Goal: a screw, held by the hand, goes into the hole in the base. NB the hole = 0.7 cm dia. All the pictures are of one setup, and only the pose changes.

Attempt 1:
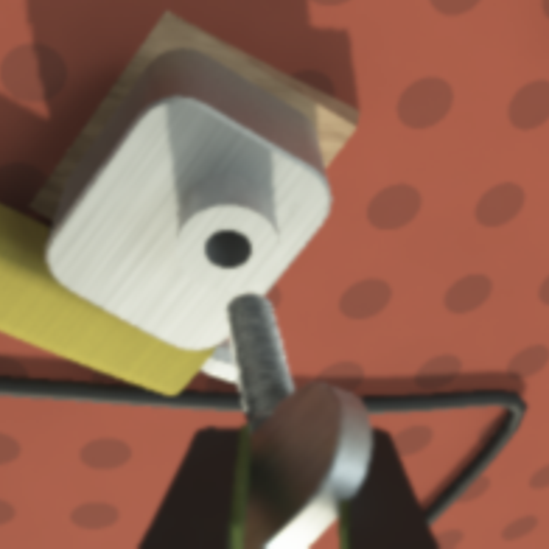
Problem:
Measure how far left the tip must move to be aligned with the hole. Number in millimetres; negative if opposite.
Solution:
2.4
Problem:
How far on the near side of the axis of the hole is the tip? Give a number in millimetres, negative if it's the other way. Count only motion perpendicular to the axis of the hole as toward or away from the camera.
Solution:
3.7
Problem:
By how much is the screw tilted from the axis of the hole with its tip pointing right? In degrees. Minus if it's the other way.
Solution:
-5
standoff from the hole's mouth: 21.5 mm

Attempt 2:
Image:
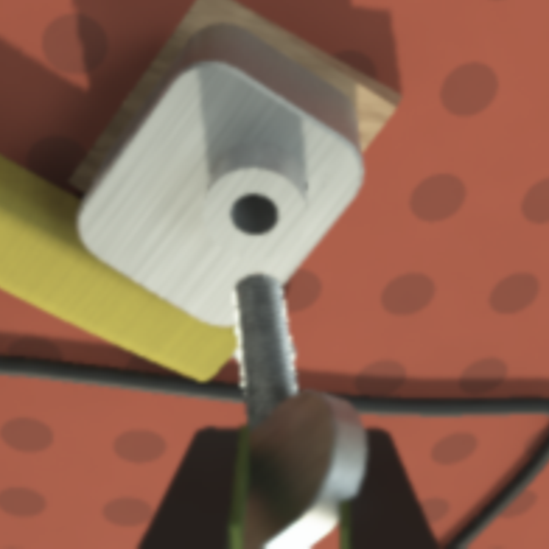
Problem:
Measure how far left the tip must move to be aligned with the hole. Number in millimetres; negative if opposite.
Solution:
1.6
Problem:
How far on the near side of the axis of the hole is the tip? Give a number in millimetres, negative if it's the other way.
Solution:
0.9
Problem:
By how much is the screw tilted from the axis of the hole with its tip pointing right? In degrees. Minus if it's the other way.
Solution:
-9
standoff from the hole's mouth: 22.7 mm

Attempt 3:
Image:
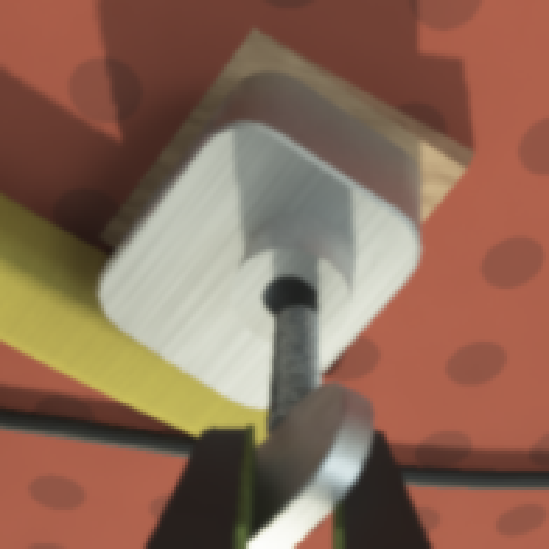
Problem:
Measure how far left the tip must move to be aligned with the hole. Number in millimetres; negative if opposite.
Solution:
1.6
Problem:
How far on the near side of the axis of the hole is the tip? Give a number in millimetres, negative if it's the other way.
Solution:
-3.0
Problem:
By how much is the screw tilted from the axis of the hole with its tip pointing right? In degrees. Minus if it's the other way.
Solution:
-6
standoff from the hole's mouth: 0.9 mm

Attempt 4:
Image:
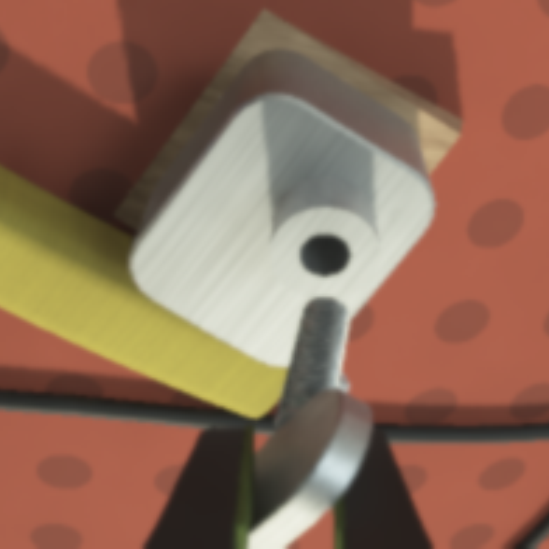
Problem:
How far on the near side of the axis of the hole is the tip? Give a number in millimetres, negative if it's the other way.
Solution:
-1.5
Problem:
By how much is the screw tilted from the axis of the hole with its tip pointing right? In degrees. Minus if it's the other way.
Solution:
7
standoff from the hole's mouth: 13.0 mm

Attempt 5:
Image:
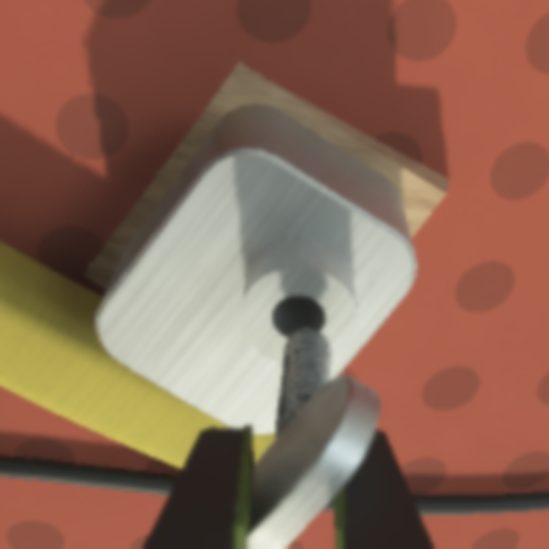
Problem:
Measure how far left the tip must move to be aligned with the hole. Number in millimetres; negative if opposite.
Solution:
1.2
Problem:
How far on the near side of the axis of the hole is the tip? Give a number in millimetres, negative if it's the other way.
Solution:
-2.9
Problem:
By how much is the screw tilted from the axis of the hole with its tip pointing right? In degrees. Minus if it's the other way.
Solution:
1
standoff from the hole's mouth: 3.1 mm

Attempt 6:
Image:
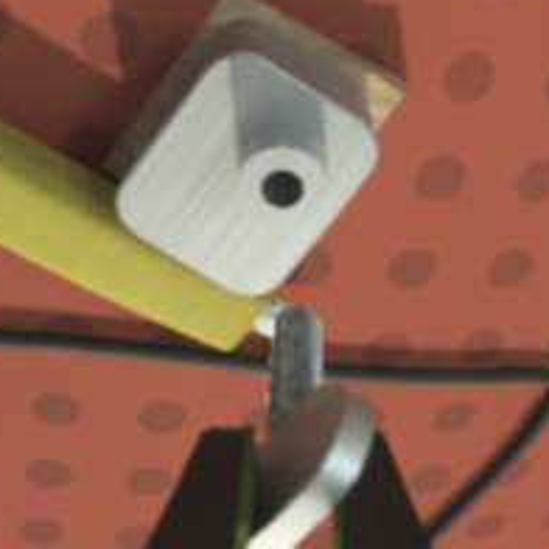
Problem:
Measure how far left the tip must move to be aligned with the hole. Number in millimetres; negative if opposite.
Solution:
2.2
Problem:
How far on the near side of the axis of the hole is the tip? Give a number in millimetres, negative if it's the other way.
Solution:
-1.7
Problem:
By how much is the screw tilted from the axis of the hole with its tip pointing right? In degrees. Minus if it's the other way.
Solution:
1
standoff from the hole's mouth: 38.1 mm

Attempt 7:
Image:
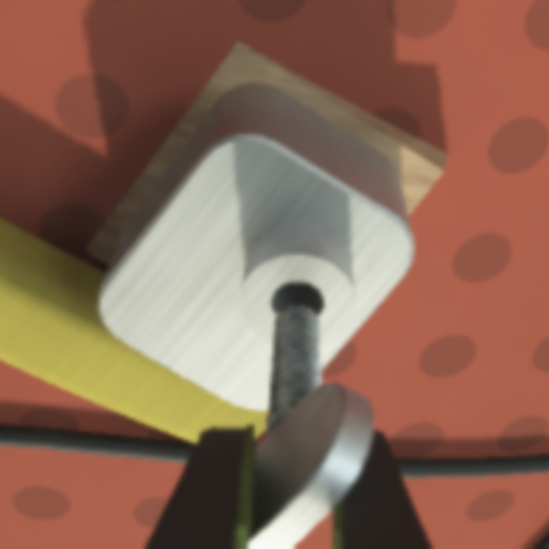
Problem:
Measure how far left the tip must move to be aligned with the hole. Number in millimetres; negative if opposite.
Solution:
0.0
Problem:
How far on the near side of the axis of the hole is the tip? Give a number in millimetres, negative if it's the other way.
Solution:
0.0
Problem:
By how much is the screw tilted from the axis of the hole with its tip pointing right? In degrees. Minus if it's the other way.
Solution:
0
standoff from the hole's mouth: 5.3 mm

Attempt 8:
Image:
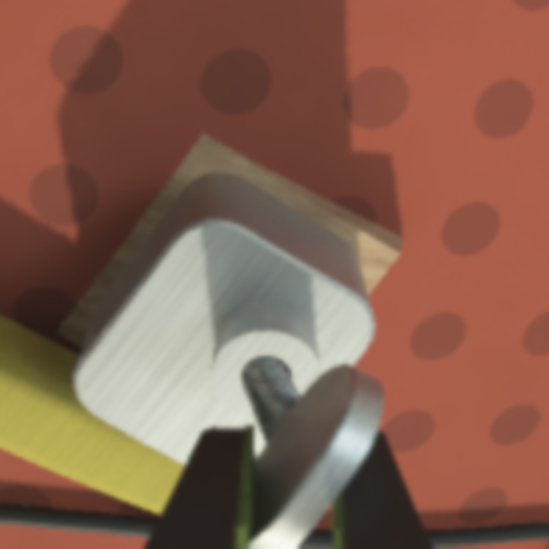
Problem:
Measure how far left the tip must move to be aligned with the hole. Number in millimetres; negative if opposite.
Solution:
-0.3
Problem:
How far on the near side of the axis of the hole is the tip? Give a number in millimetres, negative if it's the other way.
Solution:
5.6
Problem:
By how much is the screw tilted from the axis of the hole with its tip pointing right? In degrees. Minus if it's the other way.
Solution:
-7
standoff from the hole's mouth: 9.7 mm
